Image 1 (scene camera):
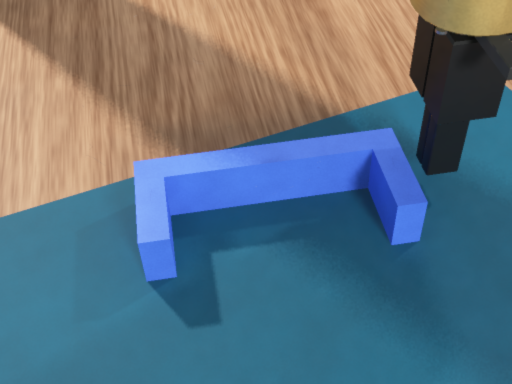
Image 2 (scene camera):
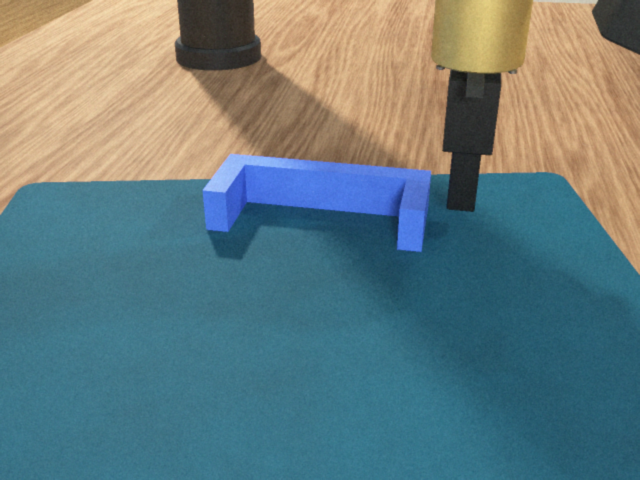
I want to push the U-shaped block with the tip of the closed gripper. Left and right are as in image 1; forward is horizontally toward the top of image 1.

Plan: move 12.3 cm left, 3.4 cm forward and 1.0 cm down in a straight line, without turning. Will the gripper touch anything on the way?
Yes.
